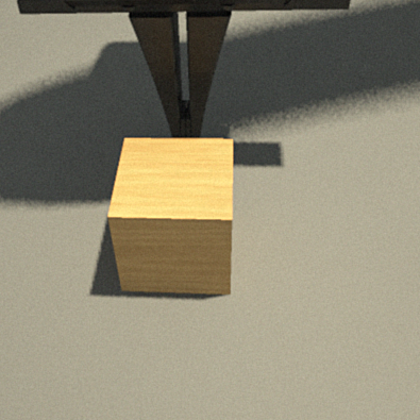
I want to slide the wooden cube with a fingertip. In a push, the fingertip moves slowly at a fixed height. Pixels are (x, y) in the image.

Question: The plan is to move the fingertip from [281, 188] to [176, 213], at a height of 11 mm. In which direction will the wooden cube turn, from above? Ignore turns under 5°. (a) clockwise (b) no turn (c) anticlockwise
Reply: c
